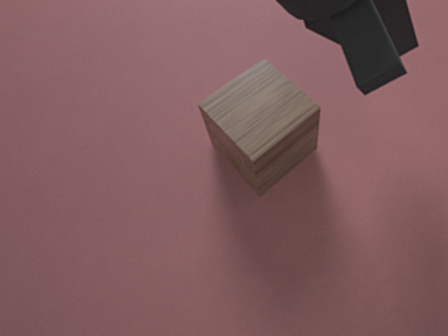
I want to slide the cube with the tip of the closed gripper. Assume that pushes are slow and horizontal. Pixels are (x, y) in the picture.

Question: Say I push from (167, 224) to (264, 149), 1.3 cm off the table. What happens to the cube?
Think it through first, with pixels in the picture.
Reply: In the picture, it goes mostly right.
The center of mass is at (262, 127). Projected to the push's height, it's at (262, 132).
The push's line passes below the center of mass.
Pushing right, below the center of mass, turns it counterclockwise.
Answer: It slides, and turns counterclockwise by about 30° (seen from above).
